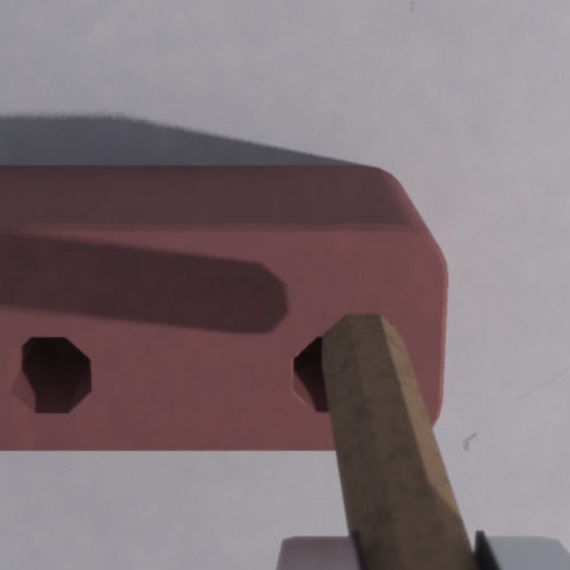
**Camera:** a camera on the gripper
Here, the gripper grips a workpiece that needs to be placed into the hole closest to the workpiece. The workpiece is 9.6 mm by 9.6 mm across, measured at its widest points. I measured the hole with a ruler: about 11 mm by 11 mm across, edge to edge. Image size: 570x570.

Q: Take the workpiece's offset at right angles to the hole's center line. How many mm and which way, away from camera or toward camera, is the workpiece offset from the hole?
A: 7.7 mm toward the camera.
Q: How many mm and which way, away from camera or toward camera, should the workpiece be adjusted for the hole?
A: 7.7 mm away from the camera.
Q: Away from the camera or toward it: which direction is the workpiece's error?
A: Toward the camera.
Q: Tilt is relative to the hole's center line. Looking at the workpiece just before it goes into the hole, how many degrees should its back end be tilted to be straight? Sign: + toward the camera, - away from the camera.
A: +4°
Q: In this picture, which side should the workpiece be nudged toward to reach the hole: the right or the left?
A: It should be nudged toward the left.
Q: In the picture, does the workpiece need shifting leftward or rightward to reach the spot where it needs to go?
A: It needs shifting leftward.
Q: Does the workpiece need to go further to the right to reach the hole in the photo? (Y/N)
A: N
